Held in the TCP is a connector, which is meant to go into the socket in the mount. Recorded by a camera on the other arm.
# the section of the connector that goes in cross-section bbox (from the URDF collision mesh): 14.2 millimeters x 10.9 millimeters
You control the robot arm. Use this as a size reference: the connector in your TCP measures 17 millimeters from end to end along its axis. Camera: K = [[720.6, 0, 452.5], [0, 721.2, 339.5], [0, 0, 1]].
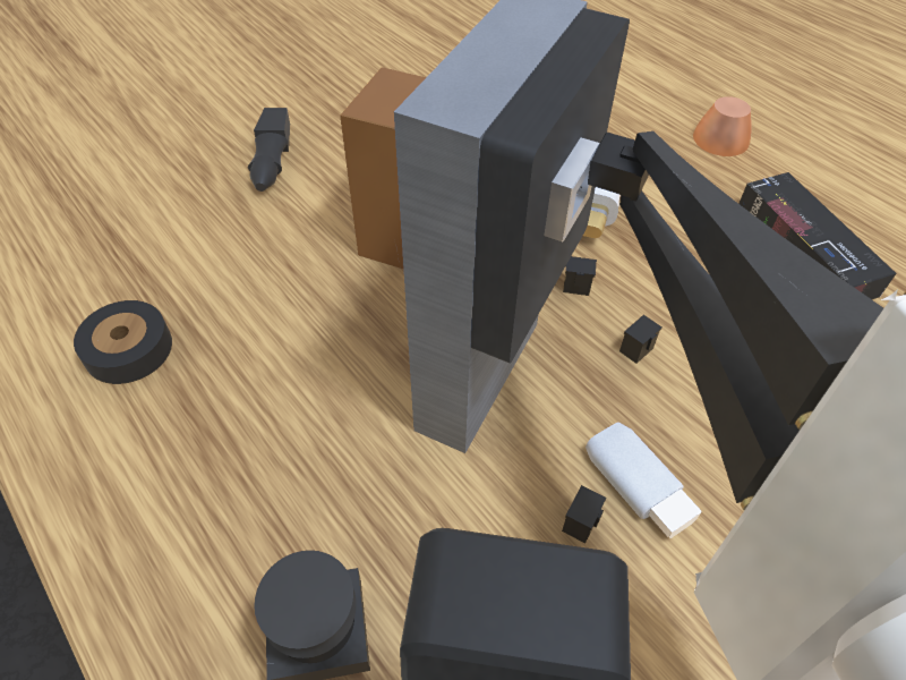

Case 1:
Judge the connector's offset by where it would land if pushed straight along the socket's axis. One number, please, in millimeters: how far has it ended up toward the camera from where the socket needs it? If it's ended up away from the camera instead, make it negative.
-4.0 mm
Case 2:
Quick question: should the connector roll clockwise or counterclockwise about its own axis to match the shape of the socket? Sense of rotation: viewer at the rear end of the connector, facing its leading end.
clockwise
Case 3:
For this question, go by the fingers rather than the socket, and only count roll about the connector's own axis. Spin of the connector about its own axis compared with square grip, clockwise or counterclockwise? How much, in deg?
12° counterclockwise
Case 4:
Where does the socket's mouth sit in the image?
(581, 193)
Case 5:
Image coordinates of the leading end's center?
(596, 158)
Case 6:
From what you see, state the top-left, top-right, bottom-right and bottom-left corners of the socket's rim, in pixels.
(592, 166), (586, 193), (571, 220), (576, 192)
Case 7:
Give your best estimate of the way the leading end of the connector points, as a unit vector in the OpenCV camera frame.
[-0.89, -0.35, 0.27]
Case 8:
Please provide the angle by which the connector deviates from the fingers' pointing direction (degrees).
49
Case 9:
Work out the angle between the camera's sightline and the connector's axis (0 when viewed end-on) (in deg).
80
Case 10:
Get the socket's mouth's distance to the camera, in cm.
24.6 cm
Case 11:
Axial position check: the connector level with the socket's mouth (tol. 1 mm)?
yes
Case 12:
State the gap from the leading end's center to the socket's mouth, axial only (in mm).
0.1
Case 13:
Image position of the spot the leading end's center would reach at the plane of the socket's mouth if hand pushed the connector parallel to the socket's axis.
(596, 158)
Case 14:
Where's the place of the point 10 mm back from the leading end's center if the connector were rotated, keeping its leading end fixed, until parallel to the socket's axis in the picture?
(625, 166)
